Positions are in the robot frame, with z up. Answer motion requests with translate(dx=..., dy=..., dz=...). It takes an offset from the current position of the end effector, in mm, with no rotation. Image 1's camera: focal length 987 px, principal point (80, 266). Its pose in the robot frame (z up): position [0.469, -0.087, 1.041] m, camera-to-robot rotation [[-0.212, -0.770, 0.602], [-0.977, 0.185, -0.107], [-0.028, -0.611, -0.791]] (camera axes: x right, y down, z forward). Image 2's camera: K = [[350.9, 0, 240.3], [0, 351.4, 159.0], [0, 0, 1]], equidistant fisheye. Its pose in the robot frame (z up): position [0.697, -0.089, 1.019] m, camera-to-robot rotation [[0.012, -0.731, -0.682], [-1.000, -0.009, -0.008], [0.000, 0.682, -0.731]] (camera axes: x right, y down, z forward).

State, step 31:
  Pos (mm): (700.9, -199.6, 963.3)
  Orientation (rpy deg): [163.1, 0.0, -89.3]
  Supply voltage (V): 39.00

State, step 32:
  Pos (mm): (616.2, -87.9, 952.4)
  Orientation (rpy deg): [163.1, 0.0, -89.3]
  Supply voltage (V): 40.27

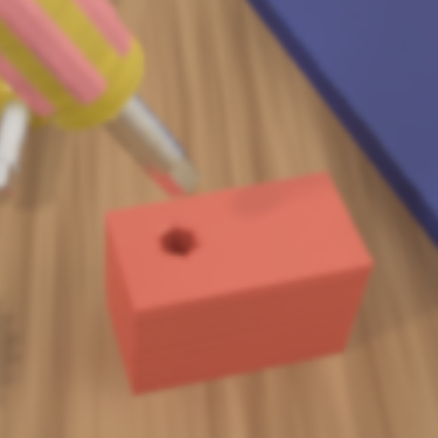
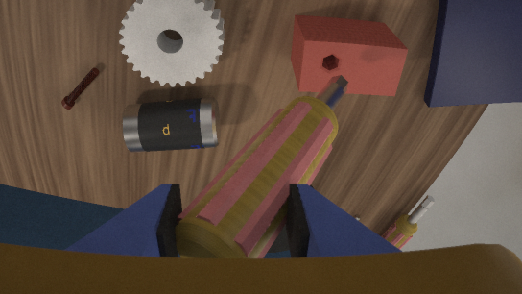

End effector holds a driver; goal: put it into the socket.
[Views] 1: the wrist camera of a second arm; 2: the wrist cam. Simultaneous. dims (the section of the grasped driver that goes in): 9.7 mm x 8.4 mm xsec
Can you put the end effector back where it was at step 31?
translate(dx=84.7, dy=-111.7, dz=10.9)
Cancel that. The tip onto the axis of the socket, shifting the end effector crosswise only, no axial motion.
translate(dx=0.0, dy=0.0, dz=0.0)
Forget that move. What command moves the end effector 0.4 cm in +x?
translate(dx=4.0, dy=0.0, dz=0.0)
